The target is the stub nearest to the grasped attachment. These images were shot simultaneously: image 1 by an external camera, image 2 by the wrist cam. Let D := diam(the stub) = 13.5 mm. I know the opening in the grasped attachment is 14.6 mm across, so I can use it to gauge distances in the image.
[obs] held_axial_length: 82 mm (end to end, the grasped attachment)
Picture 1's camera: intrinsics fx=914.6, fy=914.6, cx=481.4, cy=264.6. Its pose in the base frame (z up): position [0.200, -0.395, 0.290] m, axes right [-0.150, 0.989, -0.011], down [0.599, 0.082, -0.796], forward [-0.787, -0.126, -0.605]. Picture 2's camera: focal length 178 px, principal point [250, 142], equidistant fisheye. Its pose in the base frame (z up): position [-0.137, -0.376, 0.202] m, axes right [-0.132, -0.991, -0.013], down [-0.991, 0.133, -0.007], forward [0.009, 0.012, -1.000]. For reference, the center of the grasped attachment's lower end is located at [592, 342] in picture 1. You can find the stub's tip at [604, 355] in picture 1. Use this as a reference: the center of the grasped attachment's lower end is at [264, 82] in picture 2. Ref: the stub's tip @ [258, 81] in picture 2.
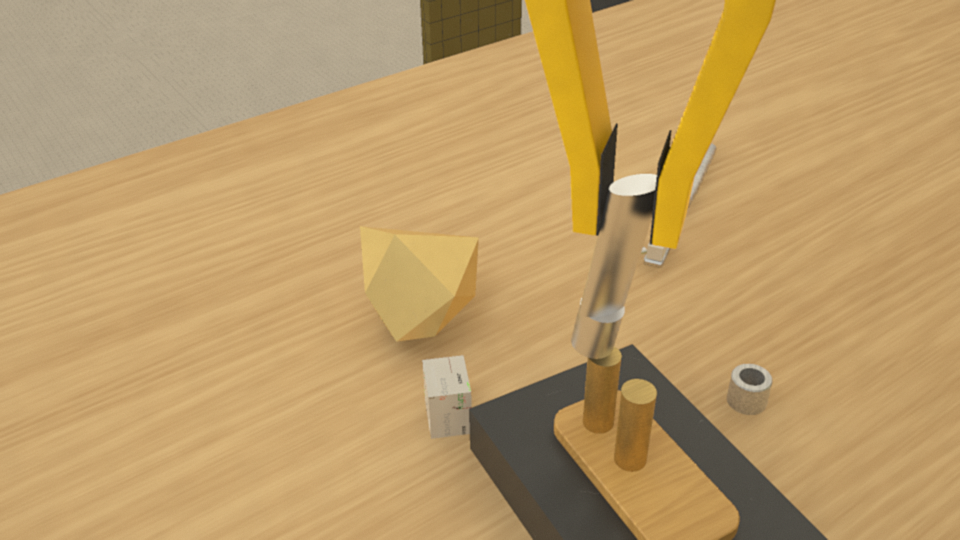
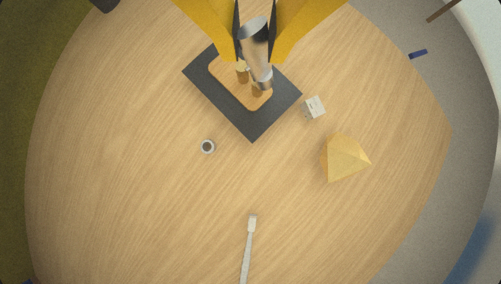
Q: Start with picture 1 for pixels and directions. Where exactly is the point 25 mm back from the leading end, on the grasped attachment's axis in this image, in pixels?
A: [604, 299]

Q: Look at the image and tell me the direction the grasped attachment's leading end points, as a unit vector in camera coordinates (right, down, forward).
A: [-0.11, 0.73, 0.67]

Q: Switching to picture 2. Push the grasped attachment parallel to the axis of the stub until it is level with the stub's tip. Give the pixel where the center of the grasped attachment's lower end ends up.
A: [264, 83]

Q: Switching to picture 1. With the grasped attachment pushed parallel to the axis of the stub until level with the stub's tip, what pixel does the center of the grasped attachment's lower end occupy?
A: [591, 348]

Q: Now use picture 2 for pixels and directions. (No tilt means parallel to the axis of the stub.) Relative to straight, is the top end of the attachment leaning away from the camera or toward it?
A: It leans 2 degrees away from the camera.

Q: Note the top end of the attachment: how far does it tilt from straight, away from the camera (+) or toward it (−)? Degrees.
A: 2°

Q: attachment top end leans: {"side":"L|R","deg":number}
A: {"side":"L","deg":9}

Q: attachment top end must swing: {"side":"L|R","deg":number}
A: {"side":"R","deg":9}

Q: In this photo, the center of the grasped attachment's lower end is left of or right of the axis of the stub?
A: Right

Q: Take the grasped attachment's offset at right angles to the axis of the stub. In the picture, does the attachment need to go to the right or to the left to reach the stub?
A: It needs to go to the left.

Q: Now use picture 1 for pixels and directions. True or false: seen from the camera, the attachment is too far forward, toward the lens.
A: False

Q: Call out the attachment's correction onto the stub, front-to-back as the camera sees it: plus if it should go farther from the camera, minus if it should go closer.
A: -3.0 mm

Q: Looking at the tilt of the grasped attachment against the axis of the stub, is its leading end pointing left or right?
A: Left
